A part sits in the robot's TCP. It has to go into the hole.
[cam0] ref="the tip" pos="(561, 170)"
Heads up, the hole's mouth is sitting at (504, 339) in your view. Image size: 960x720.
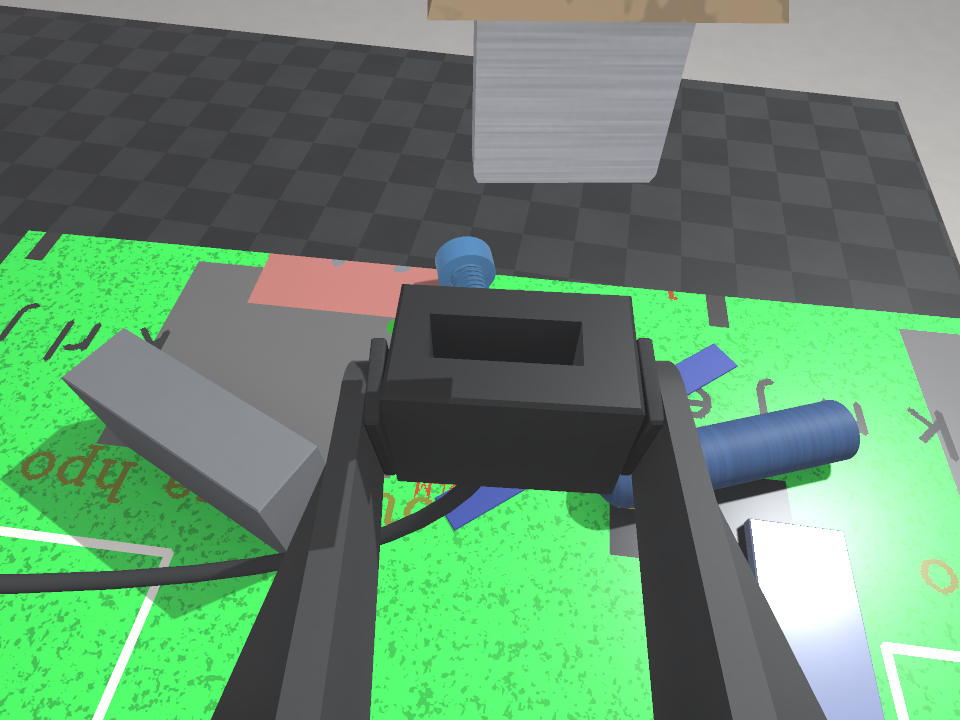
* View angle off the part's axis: 61 degrees
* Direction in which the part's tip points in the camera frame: [-0.03, 0.68, 0.73]
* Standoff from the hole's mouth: 28.9 mm
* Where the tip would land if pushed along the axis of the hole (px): (540, 324)
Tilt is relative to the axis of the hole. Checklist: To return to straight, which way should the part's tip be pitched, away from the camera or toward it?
The tip should be pitched 6° away from the camera.
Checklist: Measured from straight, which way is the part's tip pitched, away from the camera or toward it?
The tip is pitched 6° toward the camera.
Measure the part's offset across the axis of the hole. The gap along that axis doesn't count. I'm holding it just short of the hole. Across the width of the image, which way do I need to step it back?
To the left.
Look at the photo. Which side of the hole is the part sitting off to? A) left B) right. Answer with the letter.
B
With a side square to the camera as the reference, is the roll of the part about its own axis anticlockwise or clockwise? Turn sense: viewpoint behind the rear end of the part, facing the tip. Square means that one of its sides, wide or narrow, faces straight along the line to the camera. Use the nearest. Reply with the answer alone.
Anticlockwise
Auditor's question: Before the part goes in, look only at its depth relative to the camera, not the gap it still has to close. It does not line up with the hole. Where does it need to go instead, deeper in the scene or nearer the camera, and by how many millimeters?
Nearer the camera, 3.7 mm
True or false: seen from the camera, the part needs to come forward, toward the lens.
True
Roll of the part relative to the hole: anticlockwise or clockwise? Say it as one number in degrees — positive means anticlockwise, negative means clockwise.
7
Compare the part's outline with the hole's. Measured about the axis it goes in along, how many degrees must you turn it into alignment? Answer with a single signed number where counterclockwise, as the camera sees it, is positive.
-7 degrees
